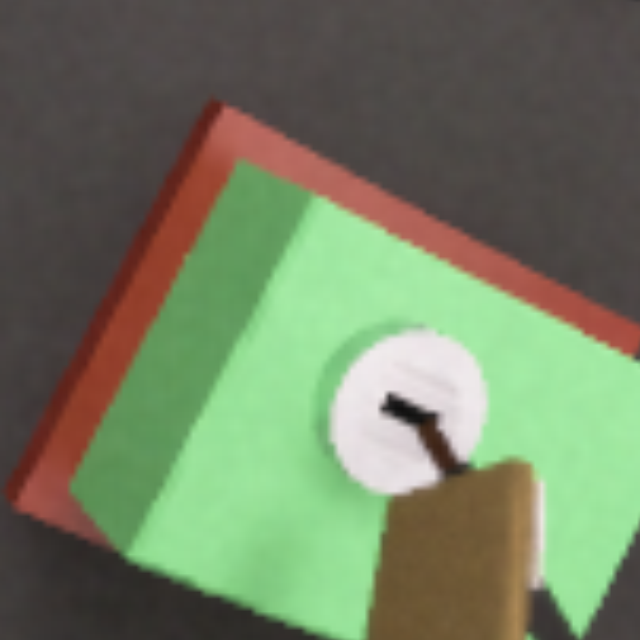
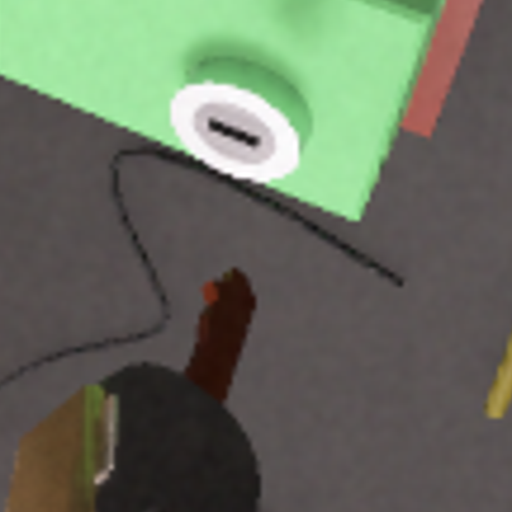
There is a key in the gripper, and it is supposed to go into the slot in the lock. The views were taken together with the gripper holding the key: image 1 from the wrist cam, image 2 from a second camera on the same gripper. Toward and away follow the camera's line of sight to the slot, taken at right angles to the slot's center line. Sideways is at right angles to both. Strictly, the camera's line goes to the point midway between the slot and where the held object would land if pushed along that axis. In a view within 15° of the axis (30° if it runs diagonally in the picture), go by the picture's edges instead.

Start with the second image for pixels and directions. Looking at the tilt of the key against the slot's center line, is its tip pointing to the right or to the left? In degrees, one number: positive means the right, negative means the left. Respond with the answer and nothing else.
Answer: -6
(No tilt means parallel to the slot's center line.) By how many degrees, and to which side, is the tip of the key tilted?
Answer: 6° to the left
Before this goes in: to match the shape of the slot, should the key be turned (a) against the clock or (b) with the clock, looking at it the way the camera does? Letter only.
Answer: a
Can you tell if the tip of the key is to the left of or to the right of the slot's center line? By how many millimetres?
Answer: right, 10.2 mm
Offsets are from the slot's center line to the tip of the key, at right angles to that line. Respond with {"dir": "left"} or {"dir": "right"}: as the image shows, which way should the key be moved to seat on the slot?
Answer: {"dir": "left"}
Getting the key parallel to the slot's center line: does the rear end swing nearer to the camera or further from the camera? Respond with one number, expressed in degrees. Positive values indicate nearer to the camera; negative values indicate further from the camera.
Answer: -12
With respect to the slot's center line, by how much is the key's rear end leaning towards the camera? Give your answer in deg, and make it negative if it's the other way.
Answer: 12
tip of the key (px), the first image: [432, 440]
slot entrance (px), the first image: [410, 414]
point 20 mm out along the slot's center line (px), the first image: [485, 461]
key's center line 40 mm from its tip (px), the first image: [538, 614]
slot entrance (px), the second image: [234, 133]
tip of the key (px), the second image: [235, 275]
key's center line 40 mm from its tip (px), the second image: [160, 490]
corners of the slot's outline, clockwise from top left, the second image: [209, 117], [261, 138], [258, 149], [207, 128]
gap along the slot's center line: 24.0 mm
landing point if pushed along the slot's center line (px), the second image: [294, 157]
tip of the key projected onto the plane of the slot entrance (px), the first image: [346, 383]
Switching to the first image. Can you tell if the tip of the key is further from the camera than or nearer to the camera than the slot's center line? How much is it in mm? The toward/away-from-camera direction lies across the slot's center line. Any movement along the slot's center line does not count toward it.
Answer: nearer, 10.2 mm
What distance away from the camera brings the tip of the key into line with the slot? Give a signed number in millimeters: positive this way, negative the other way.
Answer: 10.2
